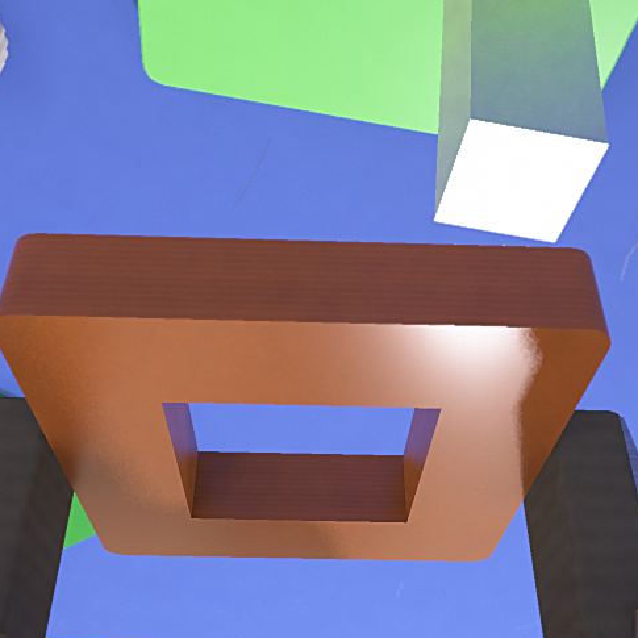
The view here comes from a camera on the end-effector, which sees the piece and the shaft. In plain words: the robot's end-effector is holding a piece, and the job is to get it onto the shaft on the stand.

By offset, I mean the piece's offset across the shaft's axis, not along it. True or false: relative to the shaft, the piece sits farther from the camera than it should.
False
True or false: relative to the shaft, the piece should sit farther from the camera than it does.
True
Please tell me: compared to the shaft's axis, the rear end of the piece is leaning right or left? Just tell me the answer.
right
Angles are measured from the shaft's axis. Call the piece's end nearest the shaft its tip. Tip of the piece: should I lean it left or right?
Right.
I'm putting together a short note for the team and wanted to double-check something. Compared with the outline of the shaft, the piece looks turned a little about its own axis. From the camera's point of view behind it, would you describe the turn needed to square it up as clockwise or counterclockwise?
Clockwise
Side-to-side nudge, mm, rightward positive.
25 mm
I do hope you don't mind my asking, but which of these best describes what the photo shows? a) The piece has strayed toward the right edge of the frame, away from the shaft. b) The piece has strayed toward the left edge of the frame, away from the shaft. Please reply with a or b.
b
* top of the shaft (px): (515, 185)
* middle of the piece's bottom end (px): (302, 397)
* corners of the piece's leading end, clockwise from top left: (7, 229), (599, 245), (480, 499), (117, 492)
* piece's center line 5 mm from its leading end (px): (301, 438)
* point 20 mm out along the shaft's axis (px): (519, 288)
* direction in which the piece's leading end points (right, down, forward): [0.01, -0.84, 0.55]
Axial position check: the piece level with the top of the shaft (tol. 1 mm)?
no
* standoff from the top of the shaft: 47 mm
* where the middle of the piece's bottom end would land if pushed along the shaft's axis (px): (342, 114)
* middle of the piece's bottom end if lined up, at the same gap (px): (526, 465)
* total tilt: 6°
